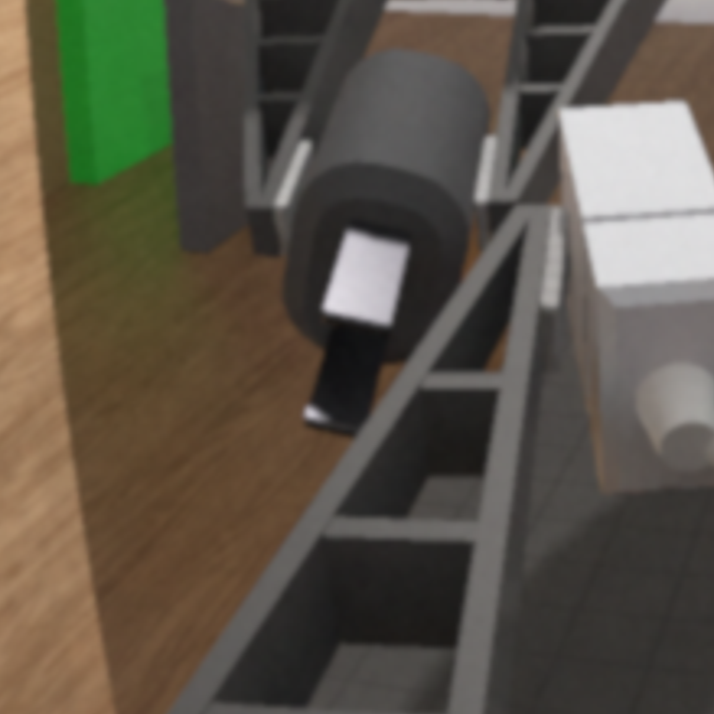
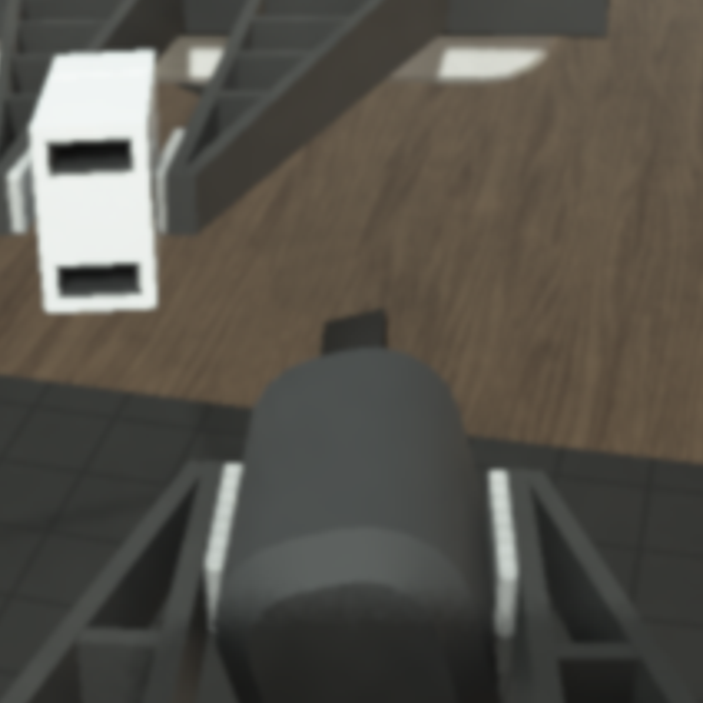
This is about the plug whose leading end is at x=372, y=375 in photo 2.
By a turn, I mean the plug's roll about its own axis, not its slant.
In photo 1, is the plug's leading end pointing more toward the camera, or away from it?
toward

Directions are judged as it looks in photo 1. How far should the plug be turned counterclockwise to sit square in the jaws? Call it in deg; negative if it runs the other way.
16

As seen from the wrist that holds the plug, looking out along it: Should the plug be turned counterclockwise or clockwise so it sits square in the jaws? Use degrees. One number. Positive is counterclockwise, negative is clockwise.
-16
